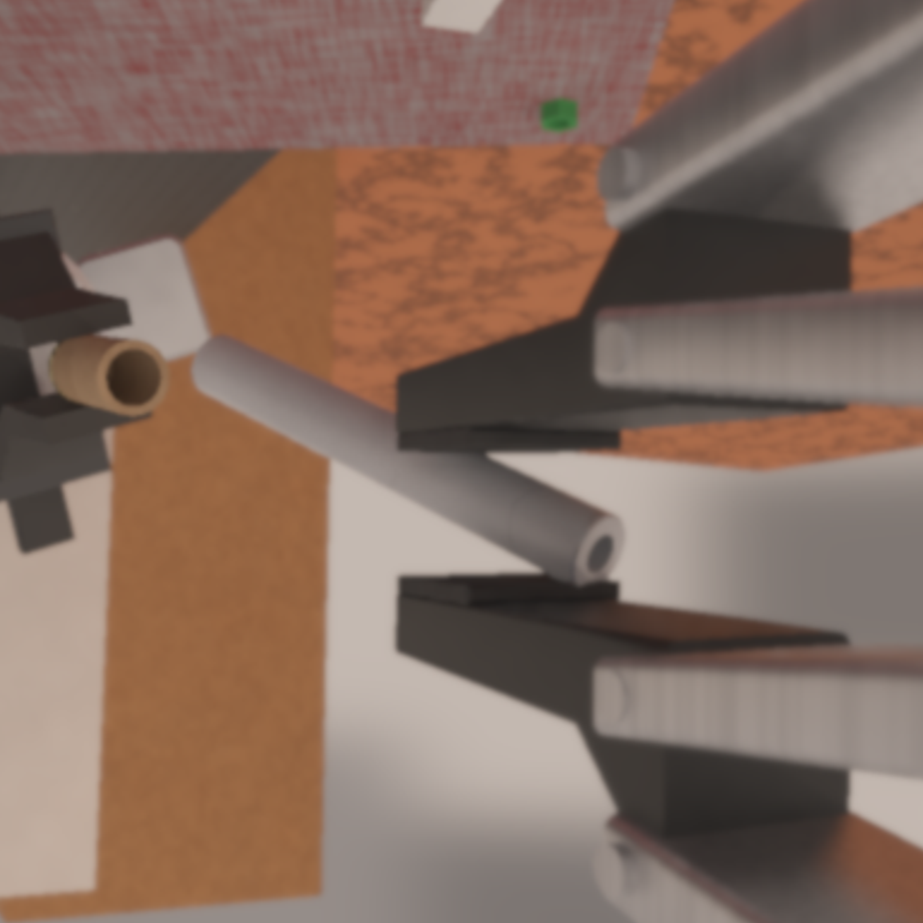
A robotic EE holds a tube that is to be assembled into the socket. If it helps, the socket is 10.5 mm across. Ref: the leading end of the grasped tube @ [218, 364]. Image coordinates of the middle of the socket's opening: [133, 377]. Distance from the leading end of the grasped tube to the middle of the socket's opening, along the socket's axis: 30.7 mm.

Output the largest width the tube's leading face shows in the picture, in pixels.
62
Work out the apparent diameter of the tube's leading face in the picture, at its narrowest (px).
48
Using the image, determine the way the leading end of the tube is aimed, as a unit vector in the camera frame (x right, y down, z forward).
[-0.66, -0.36, 0.66]
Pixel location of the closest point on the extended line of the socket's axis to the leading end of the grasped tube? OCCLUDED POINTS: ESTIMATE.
[204, 391]
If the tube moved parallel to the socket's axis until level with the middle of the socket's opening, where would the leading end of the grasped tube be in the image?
[146, 353]
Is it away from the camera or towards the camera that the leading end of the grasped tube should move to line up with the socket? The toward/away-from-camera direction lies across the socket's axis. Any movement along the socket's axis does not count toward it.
towards
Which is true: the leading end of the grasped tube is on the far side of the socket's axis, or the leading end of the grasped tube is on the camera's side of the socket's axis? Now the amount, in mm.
1.6 mm to the far side
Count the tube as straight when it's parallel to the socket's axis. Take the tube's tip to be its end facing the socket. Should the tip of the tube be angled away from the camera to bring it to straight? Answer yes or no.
yes
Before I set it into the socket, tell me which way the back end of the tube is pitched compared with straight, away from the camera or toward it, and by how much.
Away from the camera by 14°
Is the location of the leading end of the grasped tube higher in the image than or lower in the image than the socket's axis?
higher
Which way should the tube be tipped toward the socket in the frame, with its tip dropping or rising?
dropping
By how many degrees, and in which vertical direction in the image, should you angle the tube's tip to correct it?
11° down
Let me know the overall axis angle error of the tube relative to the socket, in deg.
17
